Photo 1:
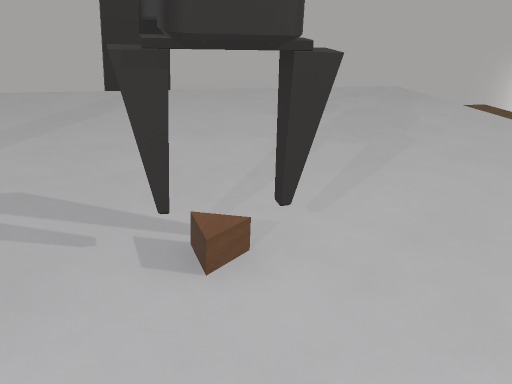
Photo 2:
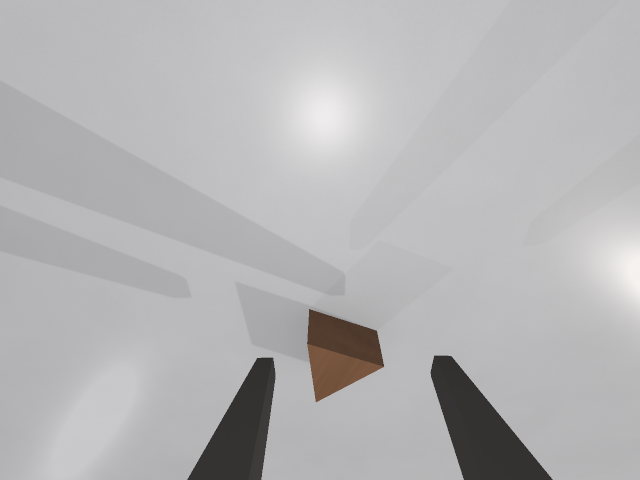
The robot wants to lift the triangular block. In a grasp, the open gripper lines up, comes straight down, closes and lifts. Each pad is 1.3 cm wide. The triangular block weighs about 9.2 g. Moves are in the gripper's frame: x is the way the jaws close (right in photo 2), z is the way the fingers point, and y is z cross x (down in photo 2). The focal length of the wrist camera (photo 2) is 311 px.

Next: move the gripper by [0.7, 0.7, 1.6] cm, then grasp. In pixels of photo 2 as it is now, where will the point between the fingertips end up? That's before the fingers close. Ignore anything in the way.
[365, 347]

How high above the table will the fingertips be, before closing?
1.1 cm

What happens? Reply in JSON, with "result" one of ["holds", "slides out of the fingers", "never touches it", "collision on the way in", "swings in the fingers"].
{"result": "holds"}

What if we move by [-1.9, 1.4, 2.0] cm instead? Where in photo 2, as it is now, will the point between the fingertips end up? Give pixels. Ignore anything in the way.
[310, 351]
